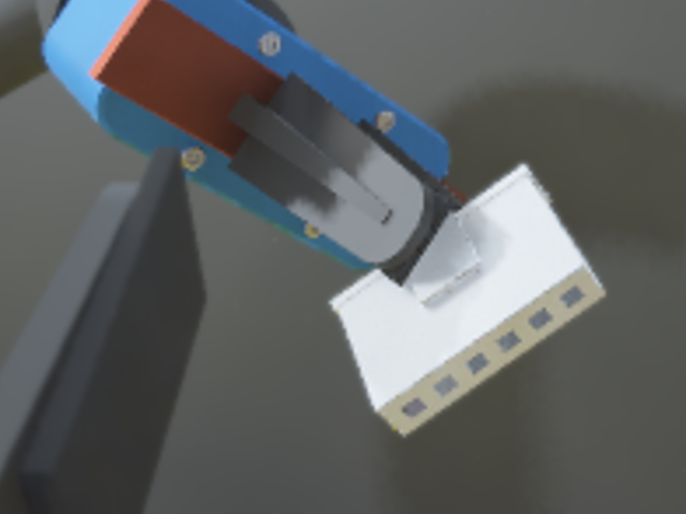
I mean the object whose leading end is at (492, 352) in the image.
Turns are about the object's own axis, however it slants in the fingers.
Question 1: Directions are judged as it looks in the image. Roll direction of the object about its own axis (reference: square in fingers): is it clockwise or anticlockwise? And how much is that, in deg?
14° clockwise

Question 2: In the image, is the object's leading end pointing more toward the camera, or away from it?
toward
